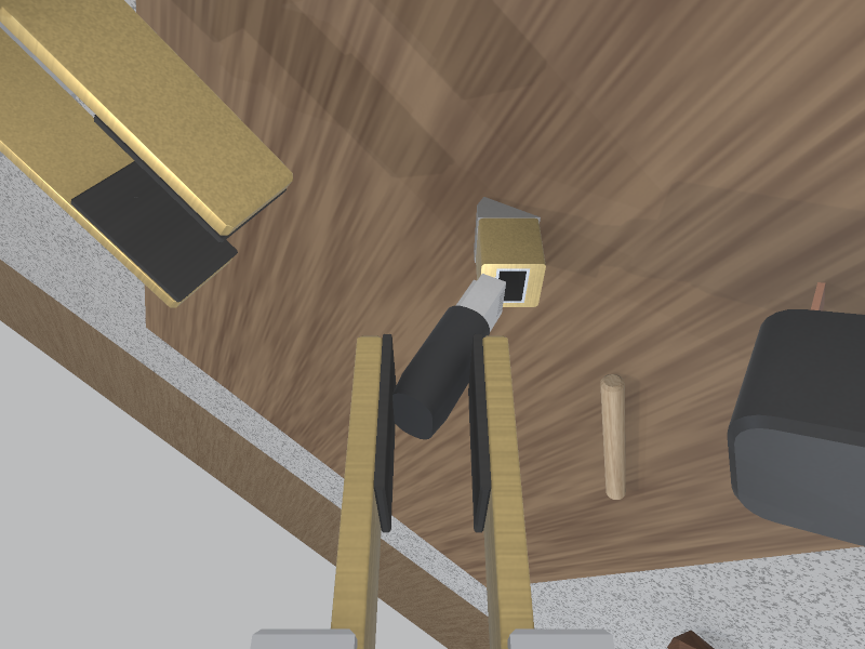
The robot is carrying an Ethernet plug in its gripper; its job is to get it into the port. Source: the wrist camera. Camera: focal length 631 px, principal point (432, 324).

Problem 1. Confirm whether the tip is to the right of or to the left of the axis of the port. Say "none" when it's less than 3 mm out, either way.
Left
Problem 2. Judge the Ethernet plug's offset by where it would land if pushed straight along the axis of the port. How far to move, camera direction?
1.1 mm away from the camera.
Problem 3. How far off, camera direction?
1.1 mm too close to the camera.
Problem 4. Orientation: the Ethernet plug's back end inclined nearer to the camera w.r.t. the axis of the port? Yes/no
Yes
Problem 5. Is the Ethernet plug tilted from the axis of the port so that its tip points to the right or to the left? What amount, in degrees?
27.0° right
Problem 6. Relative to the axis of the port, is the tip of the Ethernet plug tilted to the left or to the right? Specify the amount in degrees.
27.0° right
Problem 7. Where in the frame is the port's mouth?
(510, 286)
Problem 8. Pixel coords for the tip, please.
(492, 293)
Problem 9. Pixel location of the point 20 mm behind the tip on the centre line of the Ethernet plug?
(458, 344)
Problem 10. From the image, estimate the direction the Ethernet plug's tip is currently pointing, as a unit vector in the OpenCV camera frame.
[0.47, -0.66, 0.59]
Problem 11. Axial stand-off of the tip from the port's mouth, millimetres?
2.7 mm
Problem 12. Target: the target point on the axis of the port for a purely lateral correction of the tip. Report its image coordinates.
(511, 294)
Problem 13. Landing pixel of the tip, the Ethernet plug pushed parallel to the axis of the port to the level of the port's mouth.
(492, 285)
